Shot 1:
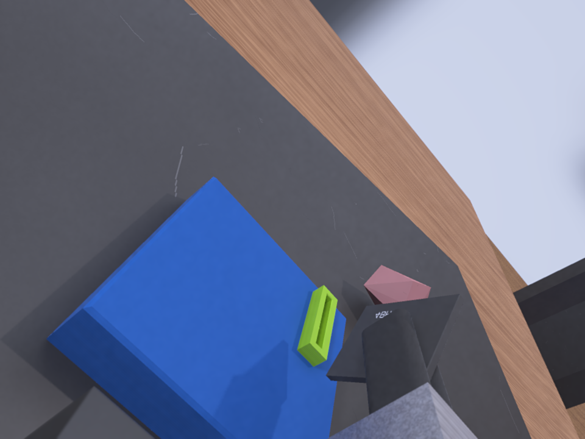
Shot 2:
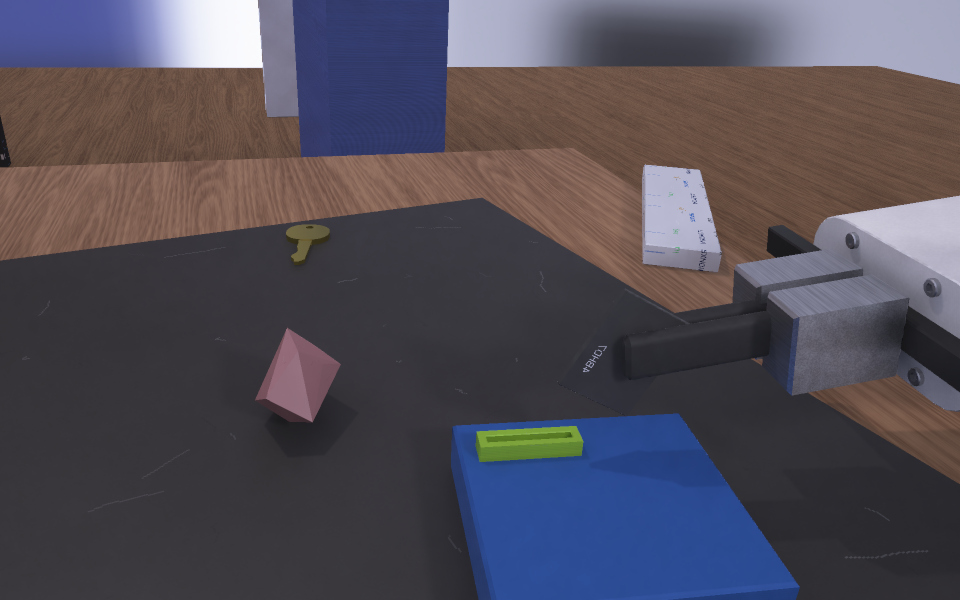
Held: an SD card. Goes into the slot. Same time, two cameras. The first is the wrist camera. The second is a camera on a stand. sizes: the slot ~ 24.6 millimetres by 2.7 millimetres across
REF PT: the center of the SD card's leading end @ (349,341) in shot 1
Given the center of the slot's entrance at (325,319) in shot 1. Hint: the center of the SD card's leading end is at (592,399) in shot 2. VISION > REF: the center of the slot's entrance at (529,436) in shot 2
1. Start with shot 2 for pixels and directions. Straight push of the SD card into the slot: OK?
Not yet. Tilt the SD card's rear end 27.2° to the left and 10.8° toward the viewer, pivoting on its leading end. Move the SD card 16 mm to the left and 6 mm toward the viewer. Then guide it straight in.
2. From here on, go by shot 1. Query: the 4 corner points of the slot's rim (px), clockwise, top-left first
(327,293), (332,299), (322,349), (316,342)
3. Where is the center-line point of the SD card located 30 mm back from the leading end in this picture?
(437,337)
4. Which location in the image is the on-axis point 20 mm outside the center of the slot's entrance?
(376,290)
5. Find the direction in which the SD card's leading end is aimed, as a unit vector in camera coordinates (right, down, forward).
[-0.55, 0.24, 0.80]
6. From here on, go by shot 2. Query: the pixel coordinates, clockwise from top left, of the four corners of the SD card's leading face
(556,381), (623,412), (626,416), (558,384)
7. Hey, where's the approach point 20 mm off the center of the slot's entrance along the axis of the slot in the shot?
(535,376)
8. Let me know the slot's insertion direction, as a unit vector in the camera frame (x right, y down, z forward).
[-0.05, 0.90, 0.44]
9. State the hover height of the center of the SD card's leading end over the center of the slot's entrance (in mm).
11 mm
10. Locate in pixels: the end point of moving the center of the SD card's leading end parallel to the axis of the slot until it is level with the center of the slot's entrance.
(587,432)
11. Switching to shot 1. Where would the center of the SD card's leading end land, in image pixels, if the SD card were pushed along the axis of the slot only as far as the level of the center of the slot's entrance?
(317,358)
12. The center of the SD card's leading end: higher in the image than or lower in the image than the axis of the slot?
Lower
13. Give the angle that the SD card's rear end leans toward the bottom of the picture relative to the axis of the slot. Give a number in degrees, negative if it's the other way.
14.7
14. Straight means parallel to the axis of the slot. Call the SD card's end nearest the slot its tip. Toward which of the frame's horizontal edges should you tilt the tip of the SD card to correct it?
Toward the bottom edge
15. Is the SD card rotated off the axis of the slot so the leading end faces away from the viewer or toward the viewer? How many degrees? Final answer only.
Away, 25.3°
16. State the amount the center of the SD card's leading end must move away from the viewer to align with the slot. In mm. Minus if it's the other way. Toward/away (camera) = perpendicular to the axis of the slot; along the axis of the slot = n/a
15
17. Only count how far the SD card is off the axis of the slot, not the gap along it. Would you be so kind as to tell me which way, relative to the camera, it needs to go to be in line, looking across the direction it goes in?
Away from the camera
